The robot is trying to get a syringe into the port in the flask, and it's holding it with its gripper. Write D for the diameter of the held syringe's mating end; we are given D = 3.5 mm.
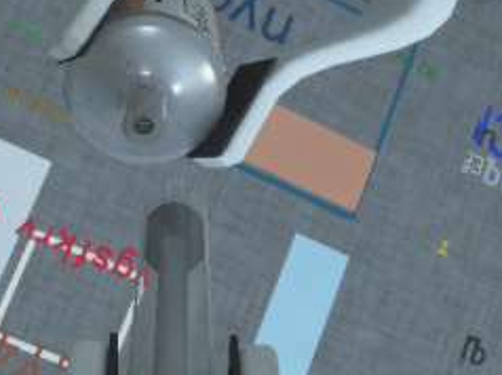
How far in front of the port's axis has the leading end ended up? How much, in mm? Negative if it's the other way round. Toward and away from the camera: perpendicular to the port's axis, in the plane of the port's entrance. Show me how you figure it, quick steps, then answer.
Leading end at (175, 183), port at (143, 126)
Gap along the axis ≈ 11.9 mm
Pushed straight in, it lands at (174, 151)
Its miss has a component of 25.3 px away from the viewer
Scale that way ≈ 4.61 px/mm
Offset = 25.3 / 4.61 = 5.5 mm
Final answer: -5.5
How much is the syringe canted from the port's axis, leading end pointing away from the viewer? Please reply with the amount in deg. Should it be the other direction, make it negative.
5
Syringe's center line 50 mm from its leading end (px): (171, 347)
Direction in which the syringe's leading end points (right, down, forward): [0.01, -0.26, 0.96]
